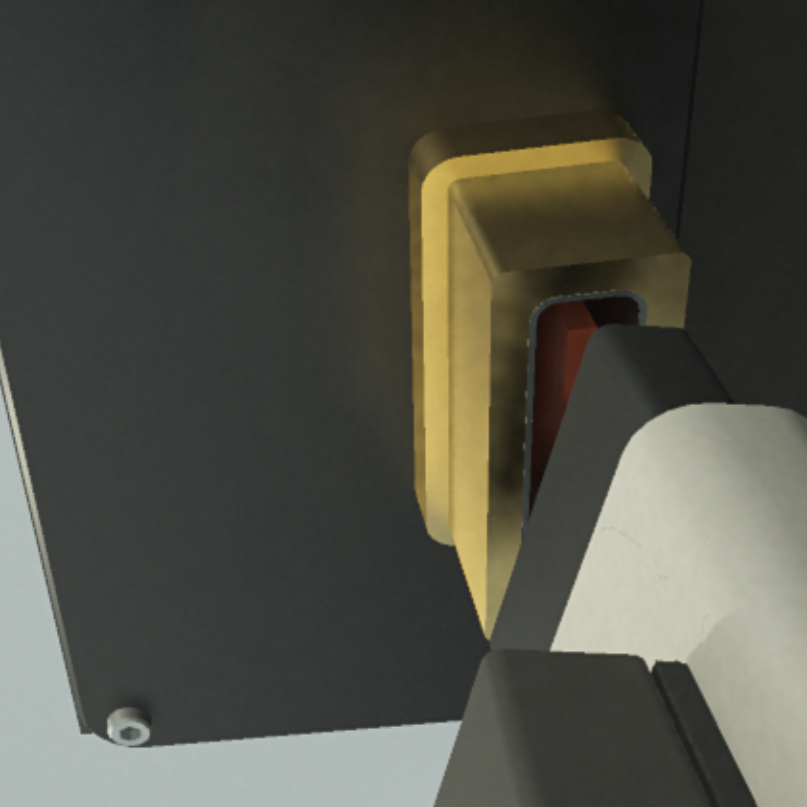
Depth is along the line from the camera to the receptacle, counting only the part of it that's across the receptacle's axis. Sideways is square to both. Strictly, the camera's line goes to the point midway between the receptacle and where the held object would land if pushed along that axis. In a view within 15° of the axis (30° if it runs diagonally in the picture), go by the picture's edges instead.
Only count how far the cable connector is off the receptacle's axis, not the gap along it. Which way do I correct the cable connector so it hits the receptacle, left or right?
right
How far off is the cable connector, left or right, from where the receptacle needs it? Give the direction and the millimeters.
1 mm left
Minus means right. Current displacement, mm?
1 mm
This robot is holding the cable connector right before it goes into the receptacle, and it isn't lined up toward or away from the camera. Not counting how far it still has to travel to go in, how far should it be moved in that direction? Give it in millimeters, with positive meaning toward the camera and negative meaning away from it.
-2 mm
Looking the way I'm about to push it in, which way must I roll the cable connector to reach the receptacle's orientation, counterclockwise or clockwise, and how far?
Counterclockwise, 12°.
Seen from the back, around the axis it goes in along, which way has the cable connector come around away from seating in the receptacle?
Clockwise
